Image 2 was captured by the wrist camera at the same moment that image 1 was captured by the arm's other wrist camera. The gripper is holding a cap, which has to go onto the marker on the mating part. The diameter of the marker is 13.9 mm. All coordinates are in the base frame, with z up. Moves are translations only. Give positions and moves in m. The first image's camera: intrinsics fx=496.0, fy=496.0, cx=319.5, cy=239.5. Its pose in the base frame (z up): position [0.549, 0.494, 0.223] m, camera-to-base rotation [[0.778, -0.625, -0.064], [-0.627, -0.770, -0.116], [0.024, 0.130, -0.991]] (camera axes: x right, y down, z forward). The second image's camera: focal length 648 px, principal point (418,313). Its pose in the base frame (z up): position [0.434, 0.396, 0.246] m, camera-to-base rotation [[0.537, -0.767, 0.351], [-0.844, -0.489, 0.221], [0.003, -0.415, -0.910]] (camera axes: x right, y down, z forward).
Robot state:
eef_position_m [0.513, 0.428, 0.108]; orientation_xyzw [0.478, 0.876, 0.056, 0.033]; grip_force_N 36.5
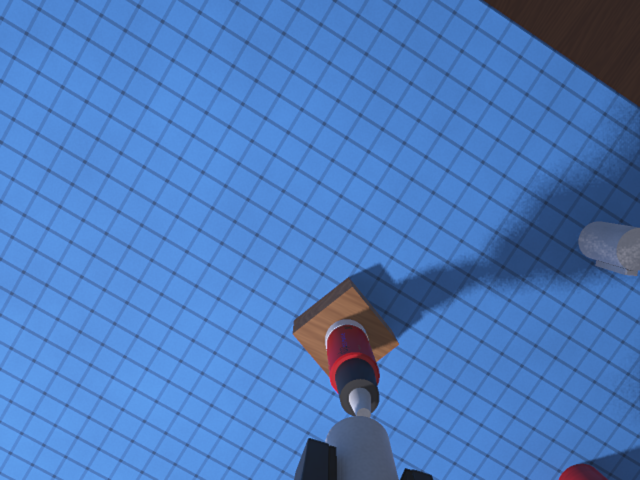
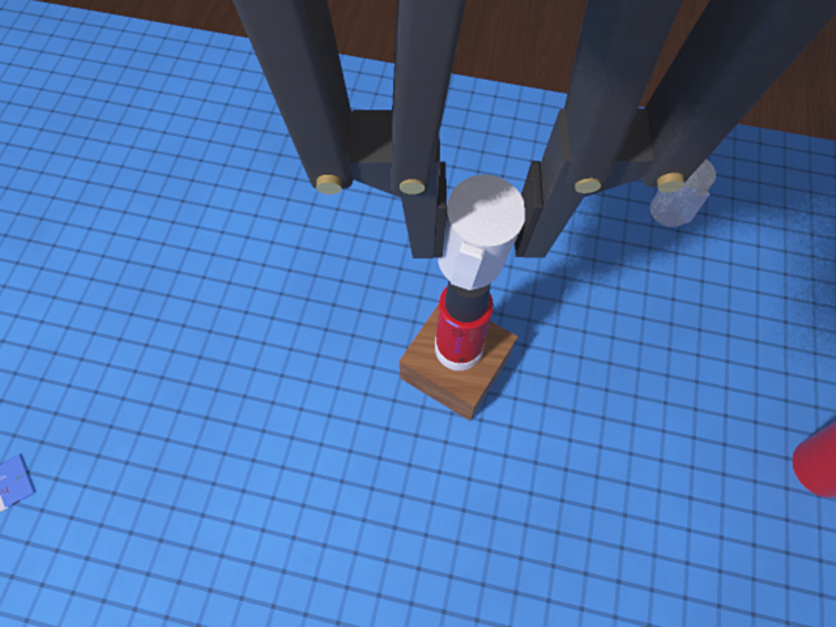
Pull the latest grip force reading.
36.5 N
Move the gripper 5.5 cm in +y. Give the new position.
[0.513, 0.483, 0.108]
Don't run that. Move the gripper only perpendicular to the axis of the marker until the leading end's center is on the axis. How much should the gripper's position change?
[0.004, 0.001, 0.000]
